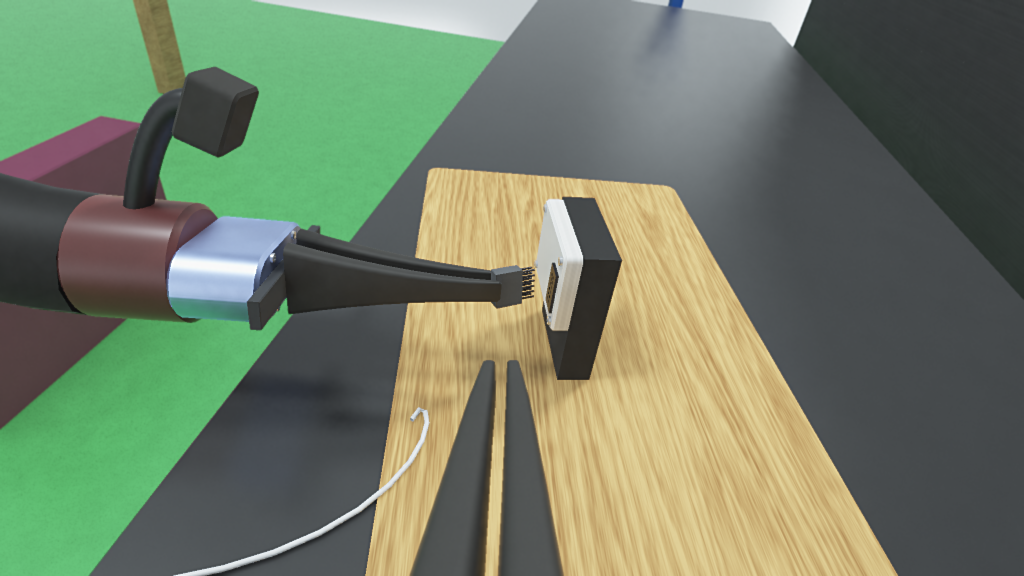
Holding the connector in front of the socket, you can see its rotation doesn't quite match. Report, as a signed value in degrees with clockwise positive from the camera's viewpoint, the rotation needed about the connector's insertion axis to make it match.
+12 degrees
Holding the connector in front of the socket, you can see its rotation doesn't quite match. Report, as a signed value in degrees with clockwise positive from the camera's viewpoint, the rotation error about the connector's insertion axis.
-12 degrees
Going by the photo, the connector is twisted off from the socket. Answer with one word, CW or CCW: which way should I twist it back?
CW
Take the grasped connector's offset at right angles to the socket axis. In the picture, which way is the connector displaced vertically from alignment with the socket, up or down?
Up
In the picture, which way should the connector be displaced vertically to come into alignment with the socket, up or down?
Down
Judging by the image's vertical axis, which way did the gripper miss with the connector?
Up
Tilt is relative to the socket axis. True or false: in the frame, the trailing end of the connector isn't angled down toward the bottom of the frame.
False
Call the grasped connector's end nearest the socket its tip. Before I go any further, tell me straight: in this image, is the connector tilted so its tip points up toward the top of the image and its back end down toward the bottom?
Yes
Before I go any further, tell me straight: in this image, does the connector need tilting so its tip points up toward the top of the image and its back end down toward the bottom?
No
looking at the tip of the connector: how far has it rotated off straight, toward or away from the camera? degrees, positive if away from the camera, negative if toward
+14°
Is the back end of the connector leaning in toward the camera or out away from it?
toward
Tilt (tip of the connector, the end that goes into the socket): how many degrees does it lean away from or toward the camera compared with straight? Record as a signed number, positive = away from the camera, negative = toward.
14°
